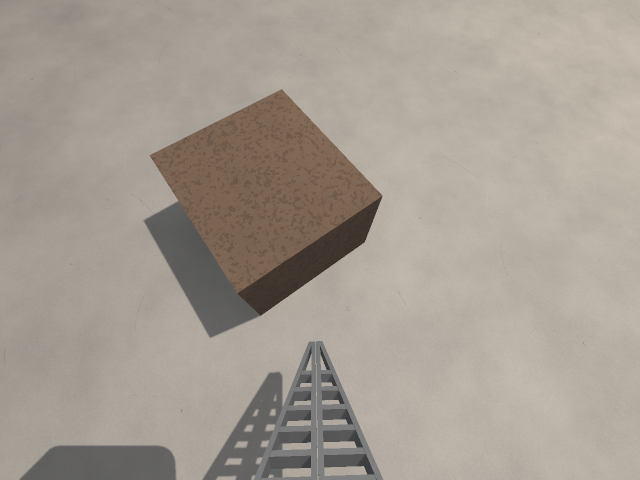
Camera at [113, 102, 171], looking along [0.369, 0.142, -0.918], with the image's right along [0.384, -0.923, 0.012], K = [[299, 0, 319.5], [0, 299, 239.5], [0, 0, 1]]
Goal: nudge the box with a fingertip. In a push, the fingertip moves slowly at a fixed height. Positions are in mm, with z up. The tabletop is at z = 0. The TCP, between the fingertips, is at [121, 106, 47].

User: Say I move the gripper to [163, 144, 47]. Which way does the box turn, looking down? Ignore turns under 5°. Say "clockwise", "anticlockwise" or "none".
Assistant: none

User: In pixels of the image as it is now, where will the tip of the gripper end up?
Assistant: [274, 223]
